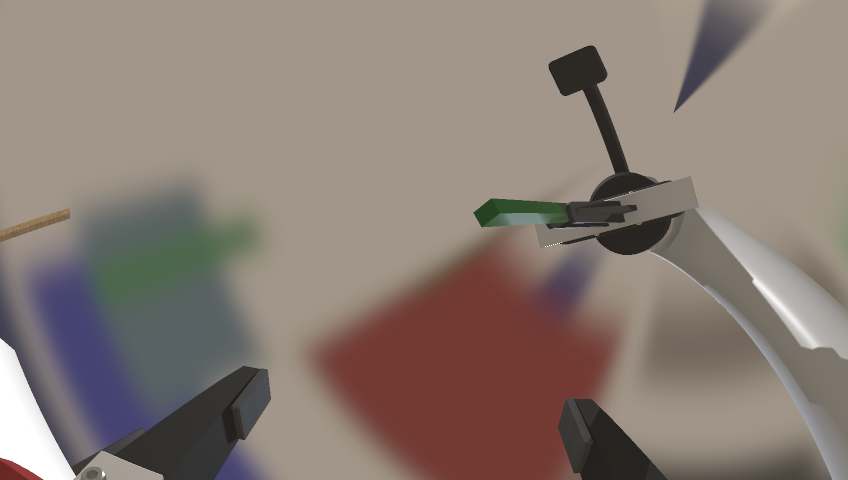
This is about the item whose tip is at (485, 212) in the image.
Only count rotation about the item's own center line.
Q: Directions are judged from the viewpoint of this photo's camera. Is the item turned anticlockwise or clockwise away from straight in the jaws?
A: anticlockwise
